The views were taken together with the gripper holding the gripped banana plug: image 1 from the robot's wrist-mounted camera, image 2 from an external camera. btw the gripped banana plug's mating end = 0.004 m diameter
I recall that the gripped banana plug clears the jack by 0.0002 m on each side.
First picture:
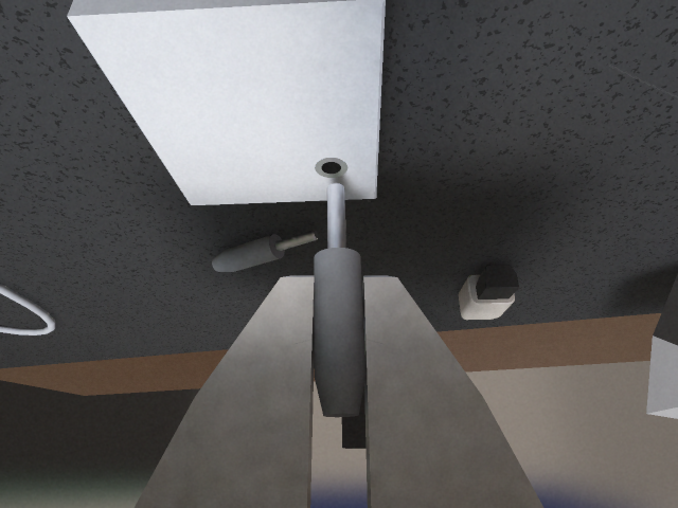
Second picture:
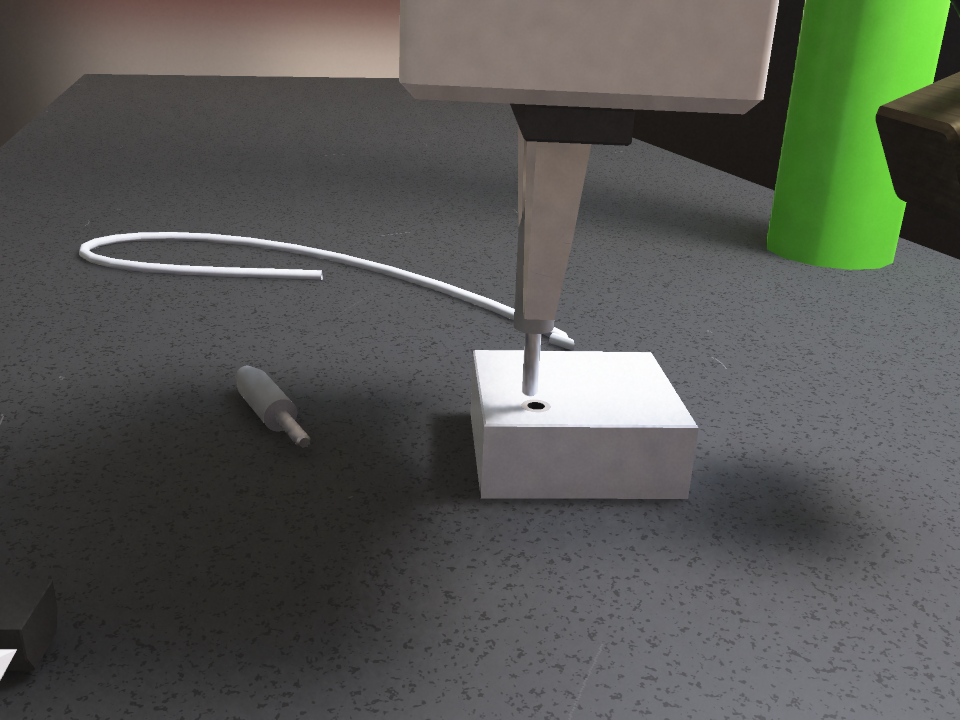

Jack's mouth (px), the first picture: [331, 167]
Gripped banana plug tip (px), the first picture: [335, 186]
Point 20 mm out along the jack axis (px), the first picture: [331, 246]
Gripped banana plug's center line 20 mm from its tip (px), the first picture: [337, 266]
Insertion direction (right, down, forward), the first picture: [-0.01, -0.90, 0.44]
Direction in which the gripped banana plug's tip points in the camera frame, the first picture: [-0.02, -0.90, 0.44]
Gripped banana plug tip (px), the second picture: [529, 393]
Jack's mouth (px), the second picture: [536, 405]
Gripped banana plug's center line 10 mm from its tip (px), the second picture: [531, 357]
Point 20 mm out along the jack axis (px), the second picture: [541, 331]
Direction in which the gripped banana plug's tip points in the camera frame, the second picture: [-0.03, 0.92, 0.40]
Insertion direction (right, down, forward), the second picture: [-0.04, 0.92, 0.38]
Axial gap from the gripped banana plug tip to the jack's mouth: 3.7 mm
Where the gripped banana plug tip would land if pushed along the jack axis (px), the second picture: [528, 407]
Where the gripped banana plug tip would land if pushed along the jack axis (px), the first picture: [335, 172]

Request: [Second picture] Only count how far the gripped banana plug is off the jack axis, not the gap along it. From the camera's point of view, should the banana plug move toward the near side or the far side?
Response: Toward the far side.

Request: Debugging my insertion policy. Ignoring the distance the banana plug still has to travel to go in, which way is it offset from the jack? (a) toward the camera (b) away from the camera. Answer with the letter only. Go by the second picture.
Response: a

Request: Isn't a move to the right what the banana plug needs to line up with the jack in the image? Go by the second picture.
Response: Yes

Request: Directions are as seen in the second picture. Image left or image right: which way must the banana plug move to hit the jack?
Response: Image right

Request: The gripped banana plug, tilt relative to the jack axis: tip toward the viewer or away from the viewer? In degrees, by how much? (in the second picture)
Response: 1° away

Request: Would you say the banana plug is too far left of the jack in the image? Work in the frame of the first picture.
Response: No

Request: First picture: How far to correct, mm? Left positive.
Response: 1.0 mm

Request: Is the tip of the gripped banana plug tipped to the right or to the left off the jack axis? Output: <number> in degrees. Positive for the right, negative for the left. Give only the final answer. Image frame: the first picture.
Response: -1
